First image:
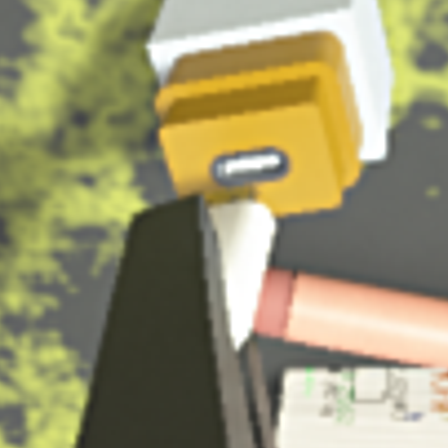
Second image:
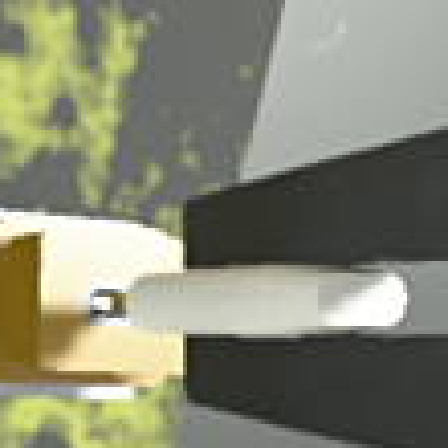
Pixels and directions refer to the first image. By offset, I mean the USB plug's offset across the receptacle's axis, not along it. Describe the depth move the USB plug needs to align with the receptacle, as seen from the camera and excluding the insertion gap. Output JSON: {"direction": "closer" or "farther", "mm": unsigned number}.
{"direction": "closer", "mm": 1.0}
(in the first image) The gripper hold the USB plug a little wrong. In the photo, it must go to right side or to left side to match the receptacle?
Right side
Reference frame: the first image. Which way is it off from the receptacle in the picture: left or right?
Left
